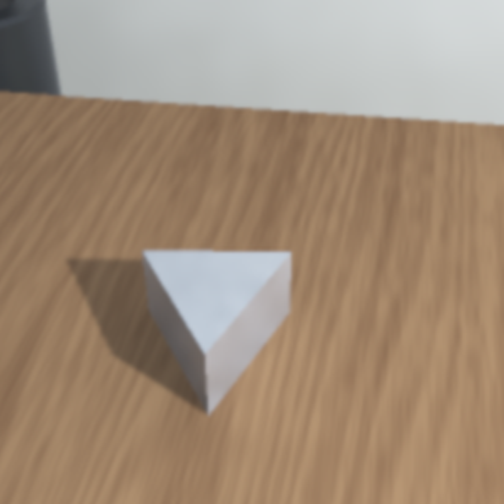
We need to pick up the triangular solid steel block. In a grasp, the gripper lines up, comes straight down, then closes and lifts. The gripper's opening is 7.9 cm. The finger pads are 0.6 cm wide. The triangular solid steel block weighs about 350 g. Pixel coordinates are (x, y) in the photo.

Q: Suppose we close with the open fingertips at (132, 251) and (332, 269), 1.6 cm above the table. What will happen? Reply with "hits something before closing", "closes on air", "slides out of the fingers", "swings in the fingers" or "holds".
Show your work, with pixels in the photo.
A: Way in: clear.
Between the pads: nothing. They close 0.6 cm to the side of it.
Answer: closes on air
